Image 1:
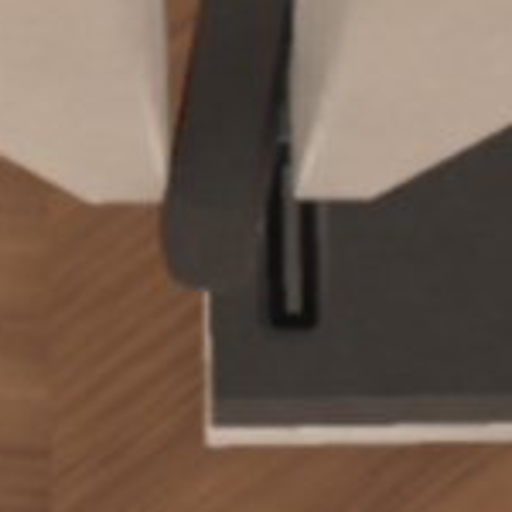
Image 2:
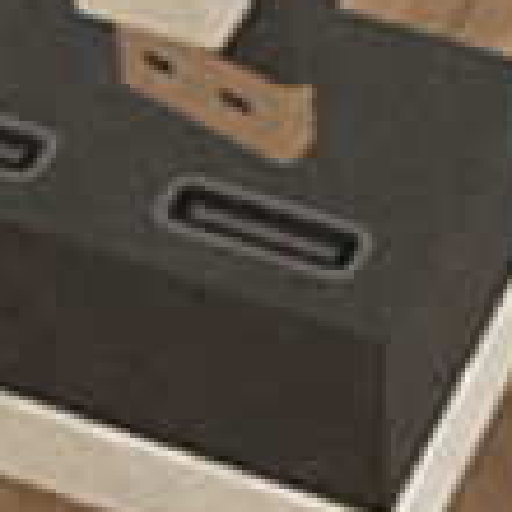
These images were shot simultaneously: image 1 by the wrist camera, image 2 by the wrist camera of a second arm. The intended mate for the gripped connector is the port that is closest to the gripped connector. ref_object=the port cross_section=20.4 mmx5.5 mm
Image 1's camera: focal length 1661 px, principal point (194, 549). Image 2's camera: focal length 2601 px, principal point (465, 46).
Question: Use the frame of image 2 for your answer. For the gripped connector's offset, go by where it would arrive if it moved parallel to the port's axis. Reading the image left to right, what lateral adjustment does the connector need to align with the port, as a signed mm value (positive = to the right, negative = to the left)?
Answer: +3.5 mm

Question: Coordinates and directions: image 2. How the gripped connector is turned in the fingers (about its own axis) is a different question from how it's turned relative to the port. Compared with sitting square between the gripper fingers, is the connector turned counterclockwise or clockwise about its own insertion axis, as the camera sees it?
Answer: Clockwise

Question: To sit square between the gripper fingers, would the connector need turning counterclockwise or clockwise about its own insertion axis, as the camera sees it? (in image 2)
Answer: Counterclockwise

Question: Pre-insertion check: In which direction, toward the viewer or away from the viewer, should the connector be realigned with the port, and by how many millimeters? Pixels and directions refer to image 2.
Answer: Away from the viewer, 5.8 mm

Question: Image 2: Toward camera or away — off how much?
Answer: 5.8 mm toward the camera.

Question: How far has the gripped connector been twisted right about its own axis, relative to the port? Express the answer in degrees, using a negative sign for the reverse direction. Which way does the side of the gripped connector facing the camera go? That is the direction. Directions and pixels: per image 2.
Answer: -11

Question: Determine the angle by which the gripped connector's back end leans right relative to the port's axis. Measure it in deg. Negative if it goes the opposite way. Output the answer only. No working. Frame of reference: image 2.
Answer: 0

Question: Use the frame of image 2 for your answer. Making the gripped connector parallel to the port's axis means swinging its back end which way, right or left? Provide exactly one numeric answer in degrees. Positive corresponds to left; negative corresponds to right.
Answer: 0
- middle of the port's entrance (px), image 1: (292, 236)
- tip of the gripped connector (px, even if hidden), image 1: (231, 178)
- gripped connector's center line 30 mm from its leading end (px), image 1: (230, 80)
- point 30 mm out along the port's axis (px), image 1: (308, 161)
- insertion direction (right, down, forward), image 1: [0.01, 0.04, 1.00]
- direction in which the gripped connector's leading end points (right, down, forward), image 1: [0.02, 0.02, 1.00]
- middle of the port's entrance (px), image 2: (262, 227)
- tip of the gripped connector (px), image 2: (217, 108)
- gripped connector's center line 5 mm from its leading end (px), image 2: (214, 70)
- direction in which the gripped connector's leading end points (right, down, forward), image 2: [-0.02, 0.71, 0.70]
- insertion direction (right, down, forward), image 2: [-0.01, 0.72, 0.69]
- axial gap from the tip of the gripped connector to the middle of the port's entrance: 23.2 mm
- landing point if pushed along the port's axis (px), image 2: (230, 272)
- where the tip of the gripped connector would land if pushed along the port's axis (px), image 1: (228, 234)

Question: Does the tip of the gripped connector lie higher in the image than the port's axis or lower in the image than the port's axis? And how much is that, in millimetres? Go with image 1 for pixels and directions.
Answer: higher, 0.2 mm

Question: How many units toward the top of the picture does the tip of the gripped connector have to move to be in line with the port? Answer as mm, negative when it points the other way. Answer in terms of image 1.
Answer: -0.2
